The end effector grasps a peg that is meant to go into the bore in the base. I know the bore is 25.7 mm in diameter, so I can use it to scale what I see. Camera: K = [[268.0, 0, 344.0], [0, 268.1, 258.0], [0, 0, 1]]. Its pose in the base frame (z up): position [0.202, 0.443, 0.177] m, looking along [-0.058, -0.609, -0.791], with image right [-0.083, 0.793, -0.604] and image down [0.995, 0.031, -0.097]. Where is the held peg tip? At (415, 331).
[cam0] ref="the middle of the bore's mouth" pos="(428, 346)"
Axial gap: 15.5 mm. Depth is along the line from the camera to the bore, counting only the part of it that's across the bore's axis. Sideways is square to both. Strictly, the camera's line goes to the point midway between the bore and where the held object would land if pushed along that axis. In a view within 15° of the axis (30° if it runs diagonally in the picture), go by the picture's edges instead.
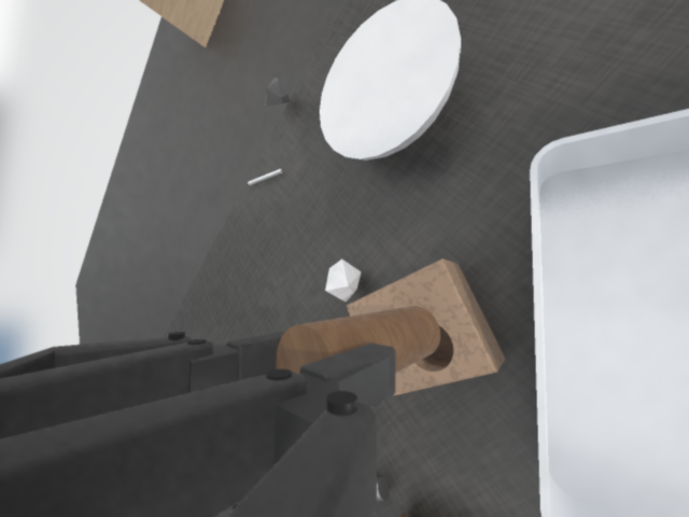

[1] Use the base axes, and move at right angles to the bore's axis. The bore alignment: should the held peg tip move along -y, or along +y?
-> +y
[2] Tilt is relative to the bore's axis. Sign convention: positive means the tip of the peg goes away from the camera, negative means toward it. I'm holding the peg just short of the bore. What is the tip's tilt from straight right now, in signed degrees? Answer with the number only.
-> -3
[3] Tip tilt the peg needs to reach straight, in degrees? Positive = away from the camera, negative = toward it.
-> +3°
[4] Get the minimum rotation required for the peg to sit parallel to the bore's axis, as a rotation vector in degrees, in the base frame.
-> [-3, -2, 0]
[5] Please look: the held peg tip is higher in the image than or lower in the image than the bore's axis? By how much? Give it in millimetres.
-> 8.9 mm higher
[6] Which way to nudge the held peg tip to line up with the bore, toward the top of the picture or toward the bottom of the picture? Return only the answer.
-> down
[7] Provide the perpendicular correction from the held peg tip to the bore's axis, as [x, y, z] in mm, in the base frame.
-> [9.5, 1.5, 0.0]
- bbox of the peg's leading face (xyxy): [393, 305, 440, 357]
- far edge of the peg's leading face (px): (395, 339)
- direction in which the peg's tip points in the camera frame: [0.64, 0.06, 0.76]
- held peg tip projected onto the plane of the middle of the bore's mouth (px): (426, 327)
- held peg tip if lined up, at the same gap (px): (417, 351)
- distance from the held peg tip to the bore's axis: 9.6 mm
